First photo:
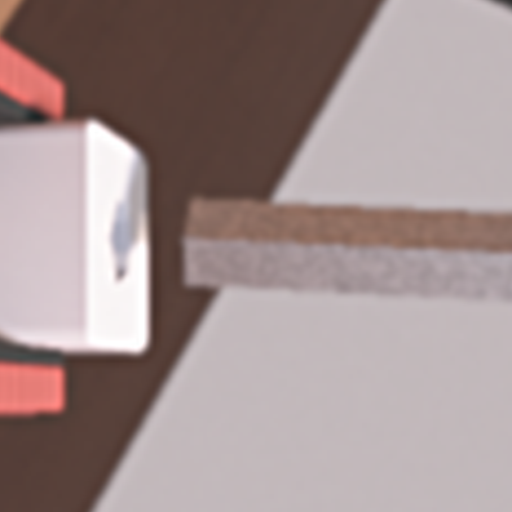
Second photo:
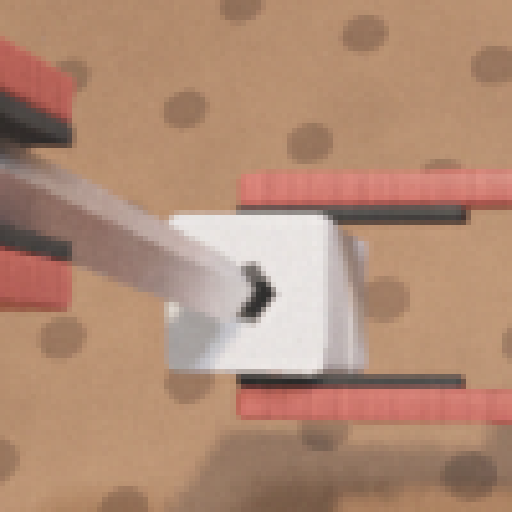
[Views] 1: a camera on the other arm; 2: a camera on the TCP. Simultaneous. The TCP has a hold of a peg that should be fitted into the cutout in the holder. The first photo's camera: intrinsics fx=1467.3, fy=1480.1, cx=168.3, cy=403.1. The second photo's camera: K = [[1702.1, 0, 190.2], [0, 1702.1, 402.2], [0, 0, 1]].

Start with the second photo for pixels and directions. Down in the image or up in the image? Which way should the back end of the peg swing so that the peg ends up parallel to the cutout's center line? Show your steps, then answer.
Tip at [219, 290]
50 mm back along its center line: [98, 235]
If it were straight, that would be at [119, 265]
The difference has a component of 30.3 px up in the image
At about 9.2 px/mm, that's 30.3 / 9.2 = 3.3 mm
Its back end leans asin(3.3 / 50) = 4° that way, so its tip points down in the image
=> down
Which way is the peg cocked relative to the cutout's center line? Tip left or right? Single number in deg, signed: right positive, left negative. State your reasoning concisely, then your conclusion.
Tip at [219, 290]
50 mm back along its center line: [98, 235]
If it were straight, that would be at [119, 265]
The difference has a component of 21.7 px left
At about 8.84 px/mm, that's 21.7 / 8.84 = 2.5 mm
Its back end leans asin(2.5 / 50) = 3° that way, so its tip points right
=> 3
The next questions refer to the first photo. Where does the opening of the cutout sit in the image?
[120, 242]
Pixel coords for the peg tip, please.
[191, 243]
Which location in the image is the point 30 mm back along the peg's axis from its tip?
[475, 256]
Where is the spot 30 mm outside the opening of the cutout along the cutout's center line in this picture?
[402, 235]
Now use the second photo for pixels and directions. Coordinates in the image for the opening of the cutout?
[244, 293]
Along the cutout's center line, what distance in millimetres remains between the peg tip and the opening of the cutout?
7.4 mm
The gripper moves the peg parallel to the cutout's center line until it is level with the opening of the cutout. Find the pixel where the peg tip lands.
[230, 292]
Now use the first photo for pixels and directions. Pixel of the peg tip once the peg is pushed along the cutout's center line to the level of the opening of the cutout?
[125, 245]
